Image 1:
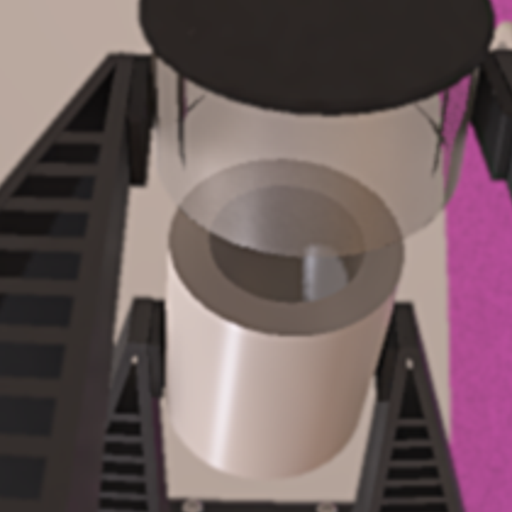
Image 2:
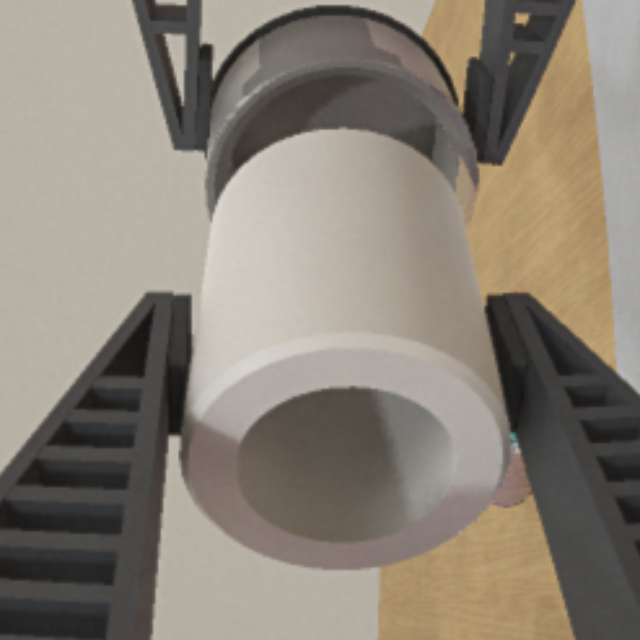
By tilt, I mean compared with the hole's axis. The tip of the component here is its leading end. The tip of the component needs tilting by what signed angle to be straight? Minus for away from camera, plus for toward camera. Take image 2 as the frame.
-4°

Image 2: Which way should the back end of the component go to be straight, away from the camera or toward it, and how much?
Toward the camera, 4 degrees.

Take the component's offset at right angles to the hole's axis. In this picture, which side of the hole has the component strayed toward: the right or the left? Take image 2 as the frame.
It has strayed toward the left.

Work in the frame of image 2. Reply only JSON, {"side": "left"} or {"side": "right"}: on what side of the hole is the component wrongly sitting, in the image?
{"side": "left"}

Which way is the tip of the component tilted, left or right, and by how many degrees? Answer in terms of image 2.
Right, 4 degrees

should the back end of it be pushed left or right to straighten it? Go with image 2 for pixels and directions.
right

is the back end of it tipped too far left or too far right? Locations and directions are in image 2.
left
